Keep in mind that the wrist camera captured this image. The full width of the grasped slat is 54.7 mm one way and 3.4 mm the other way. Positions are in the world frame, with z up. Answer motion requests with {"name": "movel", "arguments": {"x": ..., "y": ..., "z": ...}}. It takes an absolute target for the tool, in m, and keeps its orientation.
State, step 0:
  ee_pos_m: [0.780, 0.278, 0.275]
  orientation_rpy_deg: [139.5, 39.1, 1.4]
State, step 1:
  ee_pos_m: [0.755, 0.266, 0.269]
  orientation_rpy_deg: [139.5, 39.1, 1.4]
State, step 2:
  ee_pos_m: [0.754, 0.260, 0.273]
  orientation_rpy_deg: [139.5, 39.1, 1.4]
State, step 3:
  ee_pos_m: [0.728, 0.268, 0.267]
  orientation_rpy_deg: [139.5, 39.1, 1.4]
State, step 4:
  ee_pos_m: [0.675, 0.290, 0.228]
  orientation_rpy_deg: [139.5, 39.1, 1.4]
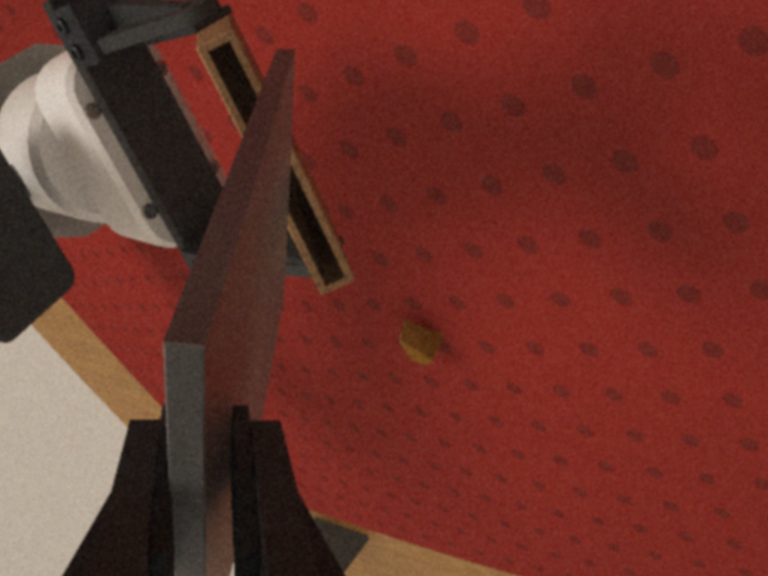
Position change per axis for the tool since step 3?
[-0.053, 0.022, -0.039]
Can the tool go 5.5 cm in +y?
{"name": "movel", "arguments": {"x": 0.675, "y": 0.345, "z": 0.228}}
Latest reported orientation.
[139.5, 39.1, 1.4]
